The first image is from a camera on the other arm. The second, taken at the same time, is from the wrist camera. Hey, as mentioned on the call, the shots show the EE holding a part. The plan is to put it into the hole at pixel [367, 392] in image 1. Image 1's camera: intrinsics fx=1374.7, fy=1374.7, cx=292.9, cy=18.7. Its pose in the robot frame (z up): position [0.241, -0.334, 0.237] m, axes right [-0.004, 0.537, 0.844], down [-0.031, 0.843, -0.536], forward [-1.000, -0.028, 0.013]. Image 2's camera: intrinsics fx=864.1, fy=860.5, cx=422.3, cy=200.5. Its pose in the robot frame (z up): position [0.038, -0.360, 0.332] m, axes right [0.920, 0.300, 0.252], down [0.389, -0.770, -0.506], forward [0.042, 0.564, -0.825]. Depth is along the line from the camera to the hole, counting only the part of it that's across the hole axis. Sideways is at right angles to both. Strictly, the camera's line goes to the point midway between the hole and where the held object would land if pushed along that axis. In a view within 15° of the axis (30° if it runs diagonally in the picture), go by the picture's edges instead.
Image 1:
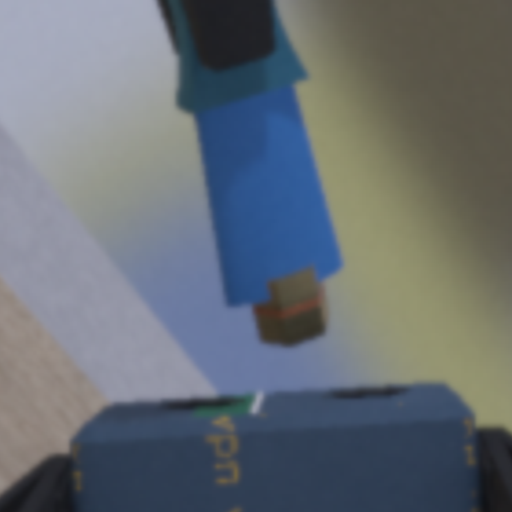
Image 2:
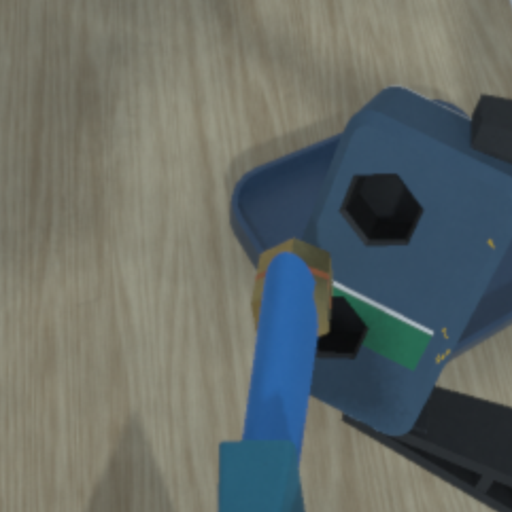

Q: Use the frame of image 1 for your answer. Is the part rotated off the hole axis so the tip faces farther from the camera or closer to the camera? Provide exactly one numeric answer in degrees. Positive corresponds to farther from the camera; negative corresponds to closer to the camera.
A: 20

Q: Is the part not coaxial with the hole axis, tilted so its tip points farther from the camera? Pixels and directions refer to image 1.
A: yes
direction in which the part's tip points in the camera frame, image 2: [-0.02, -0.62, 0.79]
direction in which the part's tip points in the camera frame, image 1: [0.20, 0.96, 0.19]

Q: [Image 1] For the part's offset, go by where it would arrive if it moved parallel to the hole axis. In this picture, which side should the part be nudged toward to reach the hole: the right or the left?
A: It should be nudged toward the right.

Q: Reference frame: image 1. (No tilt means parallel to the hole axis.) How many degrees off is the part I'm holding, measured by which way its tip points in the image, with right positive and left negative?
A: 8°

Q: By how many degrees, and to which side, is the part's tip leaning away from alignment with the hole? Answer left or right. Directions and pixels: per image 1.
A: 8 degrees, right

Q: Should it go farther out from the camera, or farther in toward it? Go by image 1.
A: Farther in toward the camera, 7.1 mm.

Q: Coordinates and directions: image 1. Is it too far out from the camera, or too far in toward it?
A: Too far out from the camera, 7.1 mm.
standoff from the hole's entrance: 9.0 mm
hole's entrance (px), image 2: (380, 210)
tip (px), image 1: (296, 330)

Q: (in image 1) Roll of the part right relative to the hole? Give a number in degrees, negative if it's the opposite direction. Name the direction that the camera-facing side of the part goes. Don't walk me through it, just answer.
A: 21

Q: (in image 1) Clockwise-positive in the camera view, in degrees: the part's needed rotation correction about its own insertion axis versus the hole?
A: 21°
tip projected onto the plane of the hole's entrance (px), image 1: (299, 391)
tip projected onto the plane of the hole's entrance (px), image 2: (319, 241)
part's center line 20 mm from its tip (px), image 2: (283, 368)
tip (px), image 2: (297, 266)
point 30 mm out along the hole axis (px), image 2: (308, 305)
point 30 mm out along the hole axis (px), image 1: (352, 186)
